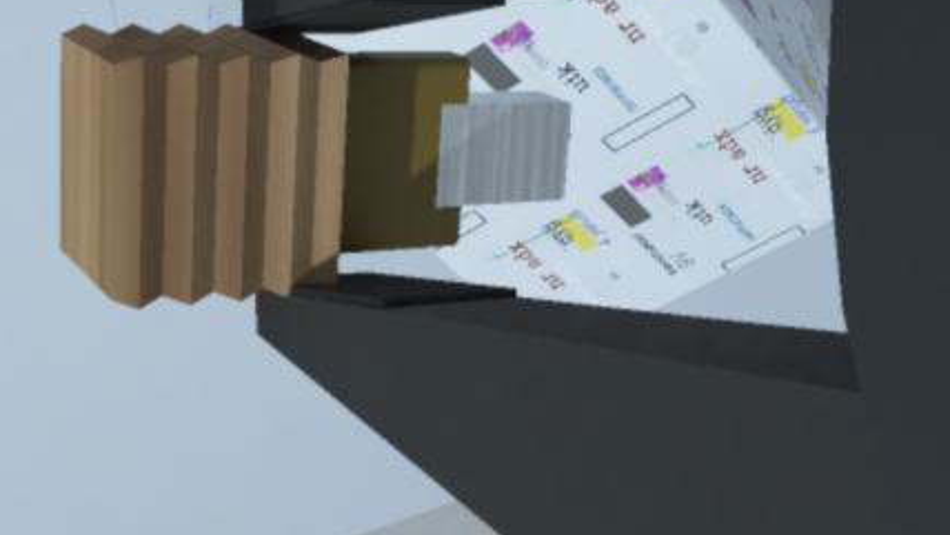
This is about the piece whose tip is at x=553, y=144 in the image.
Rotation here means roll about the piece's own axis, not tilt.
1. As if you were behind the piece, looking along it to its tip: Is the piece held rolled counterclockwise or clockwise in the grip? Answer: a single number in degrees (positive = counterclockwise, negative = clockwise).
-13
